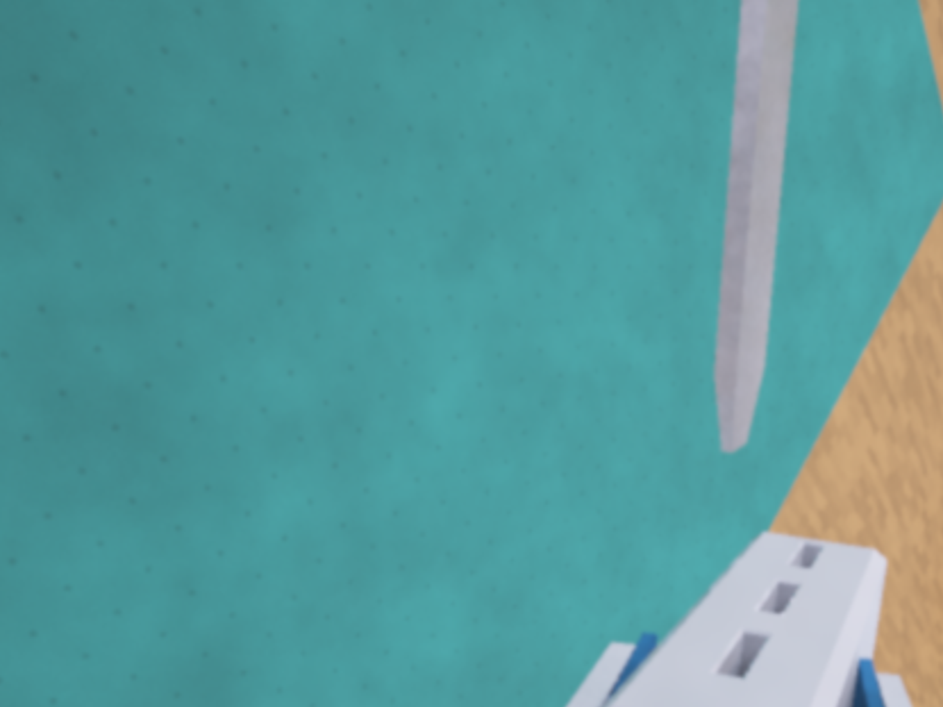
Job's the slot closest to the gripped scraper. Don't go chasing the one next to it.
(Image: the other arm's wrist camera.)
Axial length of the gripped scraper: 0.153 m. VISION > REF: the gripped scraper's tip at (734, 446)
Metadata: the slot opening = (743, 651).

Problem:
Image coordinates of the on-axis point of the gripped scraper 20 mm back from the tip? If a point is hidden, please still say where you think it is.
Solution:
(751, 244)
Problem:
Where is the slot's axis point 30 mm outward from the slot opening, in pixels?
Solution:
(767, 388)
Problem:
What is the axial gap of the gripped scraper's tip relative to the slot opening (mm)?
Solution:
23.6
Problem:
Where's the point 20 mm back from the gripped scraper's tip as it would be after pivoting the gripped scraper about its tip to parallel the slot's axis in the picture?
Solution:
(751, 244)
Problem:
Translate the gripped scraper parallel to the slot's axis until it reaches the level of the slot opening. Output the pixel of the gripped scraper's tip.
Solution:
(717, 650)
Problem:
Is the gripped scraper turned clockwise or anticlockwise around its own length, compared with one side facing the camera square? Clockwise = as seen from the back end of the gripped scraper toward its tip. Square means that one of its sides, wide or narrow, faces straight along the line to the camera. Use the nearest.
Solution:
clockwise
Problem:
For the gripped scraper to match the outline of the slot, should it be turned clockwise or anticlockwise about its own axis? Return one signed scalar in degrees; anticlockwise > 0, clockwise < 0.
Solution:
0
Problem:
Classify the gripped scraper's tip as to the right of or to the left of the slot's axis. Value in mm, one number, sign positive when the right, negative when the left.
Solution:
-3.0
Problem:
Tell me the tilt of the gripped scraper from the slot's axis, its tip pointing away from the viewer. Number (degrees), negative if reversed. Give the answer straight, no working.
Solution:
0
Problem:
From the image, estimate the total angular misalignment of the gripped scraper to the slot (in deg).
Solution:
0
